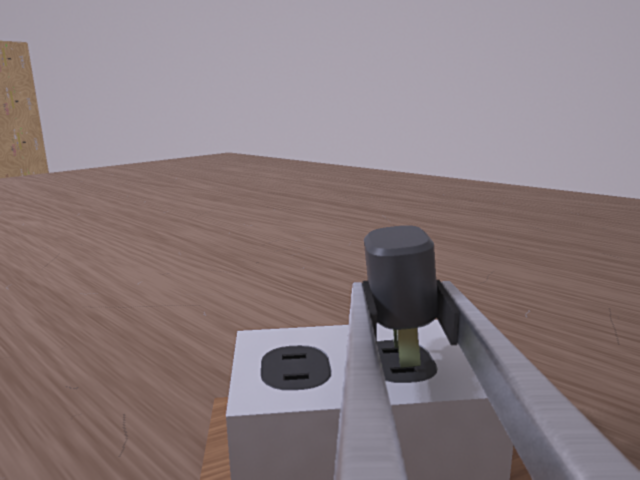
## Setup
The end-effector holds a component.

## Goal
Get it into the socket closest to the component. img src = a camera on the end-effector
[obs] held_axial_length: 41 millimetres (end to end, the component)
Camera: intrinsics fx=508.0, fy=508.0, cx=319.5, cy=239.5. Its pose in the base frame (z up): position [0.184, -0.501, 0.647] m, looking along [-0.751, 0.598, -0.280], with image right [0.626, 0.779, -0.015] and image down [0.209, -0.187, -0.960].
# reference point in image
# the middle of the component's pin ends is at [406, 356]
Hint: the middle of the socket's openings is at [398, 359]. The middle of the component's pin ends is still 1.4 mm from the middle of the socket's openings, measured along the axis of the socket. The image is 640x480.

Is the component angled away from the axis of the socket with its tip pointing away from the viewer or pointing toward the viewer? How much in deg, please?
away, 1°
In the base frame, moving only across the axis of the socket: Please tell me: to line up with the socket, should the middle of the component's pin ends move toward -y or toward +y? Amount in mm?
-y, 1.8 mm
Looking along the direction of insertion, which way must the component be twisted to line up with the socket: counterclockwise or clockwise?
counterclockwise
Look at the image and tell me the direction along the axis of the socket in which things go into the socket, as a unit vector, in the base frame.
[0.00, 0.00, -1.00]
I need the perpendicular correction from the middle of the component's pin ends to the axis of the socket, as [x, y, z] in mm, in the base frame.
[-1.8, -1.8, 0.0]
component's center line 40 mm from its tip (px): [397, 239]
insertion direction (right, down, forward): [0.01, 0.96, 0.28]
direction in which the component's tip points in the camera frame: [0.12, 0.95, 0.28]
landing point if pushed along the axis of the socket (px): [406, 359]
